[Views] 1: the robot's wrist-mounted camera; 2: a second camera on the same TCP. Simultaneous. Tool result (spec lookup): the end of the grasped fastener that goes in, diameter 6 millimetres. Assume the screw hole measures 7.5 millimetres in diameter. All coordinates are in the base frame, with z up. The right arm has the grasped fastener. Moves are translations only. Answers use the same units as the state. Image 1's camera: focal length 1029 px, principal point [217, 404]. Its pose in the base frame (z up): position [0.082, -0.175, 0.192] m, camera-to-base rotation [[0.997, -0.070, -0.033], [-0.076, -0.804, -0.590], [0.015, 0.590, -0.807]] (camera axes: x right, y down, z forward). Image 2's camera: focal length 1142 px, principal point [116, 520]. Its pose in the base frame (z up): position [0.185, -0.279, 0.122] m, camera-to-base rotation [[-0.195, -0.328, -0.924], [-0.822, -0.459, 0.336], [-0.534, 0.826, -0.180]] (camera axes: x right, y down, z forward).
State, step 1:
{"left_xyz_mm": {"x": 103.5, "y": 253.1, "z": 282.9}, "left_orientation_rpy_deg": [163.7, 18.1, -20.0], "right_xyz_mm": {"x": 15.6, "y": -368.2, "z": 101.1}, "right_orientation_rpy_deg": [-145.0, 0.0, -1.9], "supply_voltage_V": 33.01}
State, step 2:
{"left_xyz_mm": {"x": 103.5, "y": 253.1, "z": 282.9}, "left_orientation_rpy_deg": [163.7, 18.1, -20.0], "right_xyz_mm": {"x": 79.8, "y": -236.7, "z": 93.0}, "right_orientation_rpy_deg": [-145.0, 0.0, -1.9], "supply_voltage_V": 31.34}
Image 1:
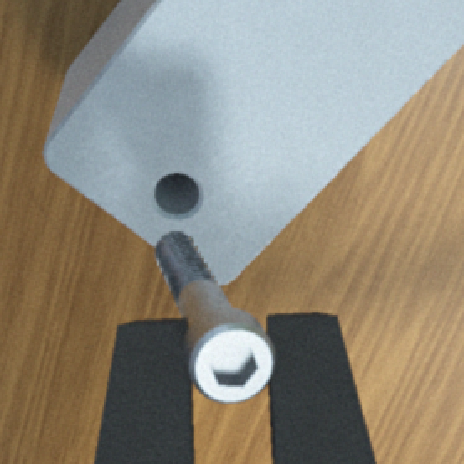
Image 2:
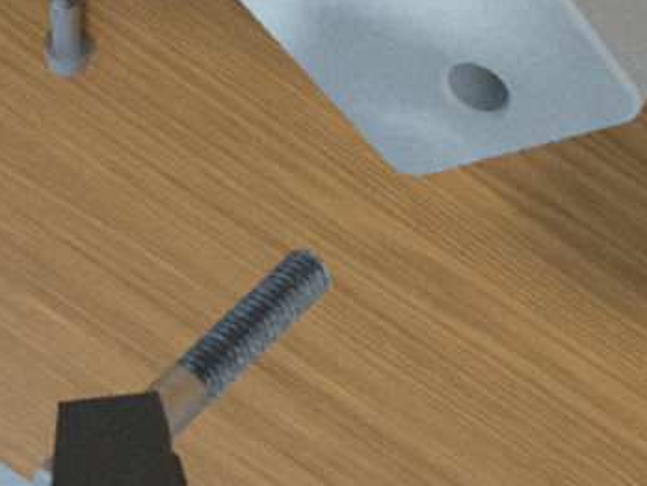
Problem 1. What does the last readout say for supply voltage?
31.34 V
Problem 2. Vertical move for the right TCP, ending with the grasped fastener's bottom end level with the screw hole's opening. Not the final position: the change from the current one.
{"x": 0.0, "y": 0.0, "z": -28.6}
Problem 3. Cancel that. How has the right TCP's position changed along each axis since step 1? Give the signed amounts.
{"x": 64.2, "y": 131.5, "z": -8.1}
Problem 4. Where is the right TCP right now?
{"x": 79.8, "y": -236.7, "z": 93.0}
